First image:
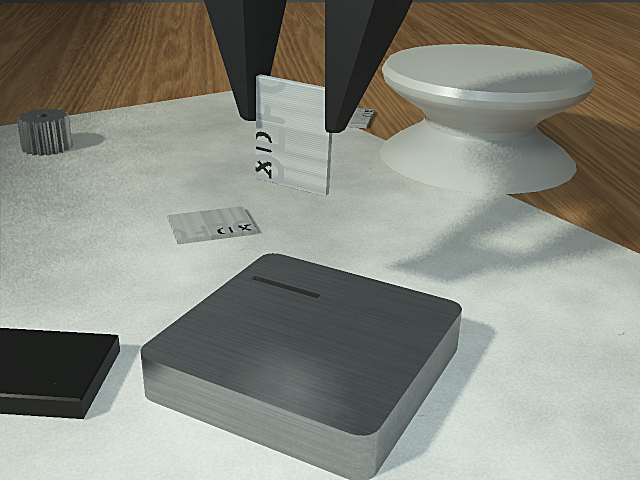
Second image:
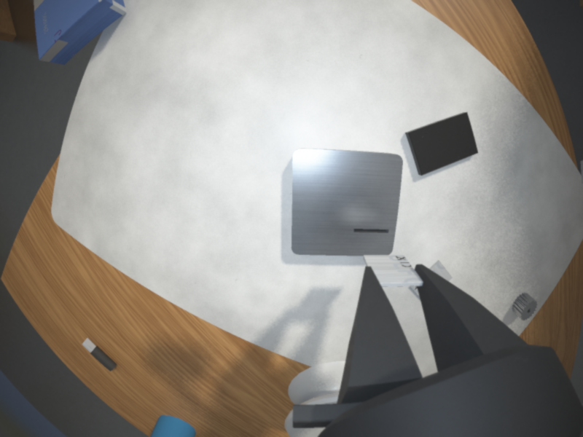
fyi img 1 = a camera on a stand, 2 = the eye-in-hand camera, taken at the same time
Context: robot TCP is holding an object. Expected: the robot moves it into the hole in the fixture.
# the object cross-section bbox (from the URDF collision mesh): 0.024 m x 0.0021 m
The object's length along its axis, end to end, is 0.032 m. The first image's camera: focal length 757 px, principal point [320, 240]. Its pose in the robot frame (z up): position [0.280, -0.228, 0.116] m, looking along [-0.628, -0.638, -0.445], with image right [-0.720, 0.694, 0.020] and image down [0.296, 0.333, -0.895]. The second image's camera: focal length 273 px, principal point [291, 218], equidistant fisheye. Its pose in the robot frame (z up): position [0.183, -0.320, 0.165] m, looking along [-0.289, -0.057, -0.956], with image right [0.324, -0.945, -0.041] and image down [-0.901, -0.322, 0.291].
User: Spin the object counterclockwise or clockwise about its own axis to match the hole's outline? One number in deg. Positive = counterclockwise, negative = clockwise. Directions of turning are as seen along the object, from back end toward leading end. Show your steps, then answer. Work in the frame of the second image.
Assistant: Across its leading end, its midline runs from [363, 256] to [403, 256]
Matched to the hole, that would run from [363, 256] to [403, 257]
So it's rolled about 1° counterclockwise
So: -1
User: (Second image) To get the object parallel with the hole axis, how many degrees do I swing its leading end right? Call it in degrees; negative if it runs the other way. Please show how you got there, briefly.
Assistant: Leading end at [383, 256]
30 mm back along its center line: [398, 282]
If it were straight, that would be at [400, 283]
The difference has a component of 2.2 px left
At about 1.96 px/mm, that's 2.2 / 1.96 = 1.1 mm
Its back end leans asin(1.1 / 30) = 2° that way, so its leading end points right
So: -2
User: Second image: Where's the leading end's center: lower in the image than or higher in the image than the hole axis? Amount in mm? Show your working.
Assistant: Leading end at [383, 256], hole at [371, 230]
Gap along the axis ≈ 32.6 mm
Pushed straight in, it lands at [370, 236]
Its miss has a component of 5.7 px down in the image
Scale that way ≈ 1.41 px/mm
Offset = 5.7 / 1.41 = 4.0 mm
So: lower, 4.0 mm
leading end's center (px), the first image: [291, 186]
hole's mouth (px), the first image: [284, 286]
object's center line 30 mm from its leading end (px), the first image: [294, 89]
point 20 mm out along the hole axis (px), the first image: [284, 229]
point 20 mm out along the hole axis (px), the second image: [379, 242]
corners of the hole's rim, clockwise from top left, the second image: [353, 228], [388, 229], [388, 233], [353, 232]
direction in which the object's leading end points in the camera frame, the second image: [0.08, -0.28, 0.96]
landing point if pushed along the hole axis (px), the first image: [291, 281]
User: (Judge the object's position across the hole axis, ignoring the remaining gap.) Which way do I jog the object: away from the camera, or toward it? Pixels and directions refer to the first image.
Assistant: toward
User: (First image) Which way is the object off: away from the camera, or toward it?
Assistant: away
